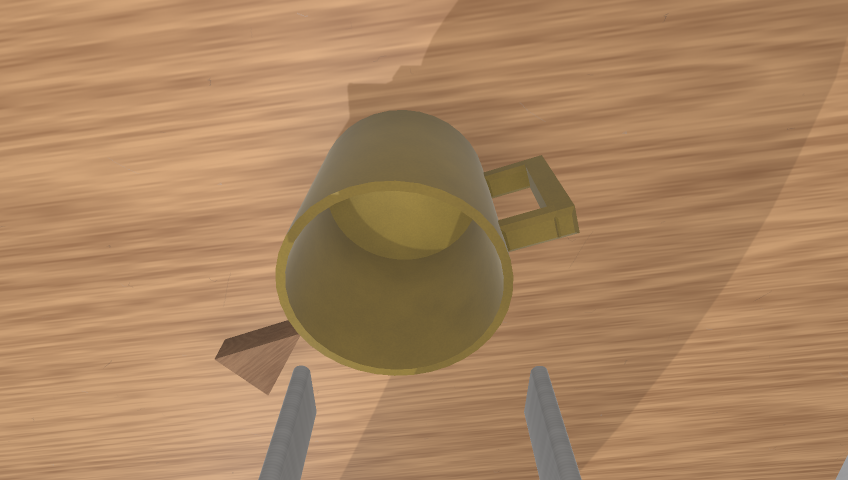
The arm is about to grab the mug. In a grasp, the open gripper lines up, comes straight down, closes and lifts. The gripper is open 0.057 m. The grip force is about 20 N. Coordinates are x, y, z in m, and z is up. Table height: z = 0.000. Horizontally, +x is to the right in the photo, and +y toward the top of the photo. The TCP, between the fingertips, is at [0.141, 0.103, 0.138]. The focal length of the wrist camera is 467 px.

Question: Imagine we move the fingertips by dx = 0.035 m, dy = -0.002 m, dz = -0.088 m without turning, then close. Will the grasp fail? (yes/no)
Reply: no
